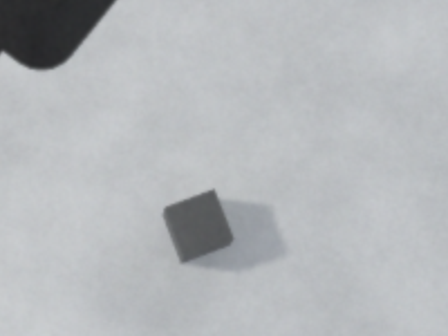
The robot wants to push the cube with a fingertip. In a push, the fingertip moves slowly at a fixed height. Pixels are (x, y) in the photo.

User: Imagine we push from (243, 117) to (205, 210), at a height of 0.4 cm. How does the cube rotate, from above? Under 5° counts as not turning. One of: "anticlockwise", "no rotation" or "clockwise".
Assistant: no rotation
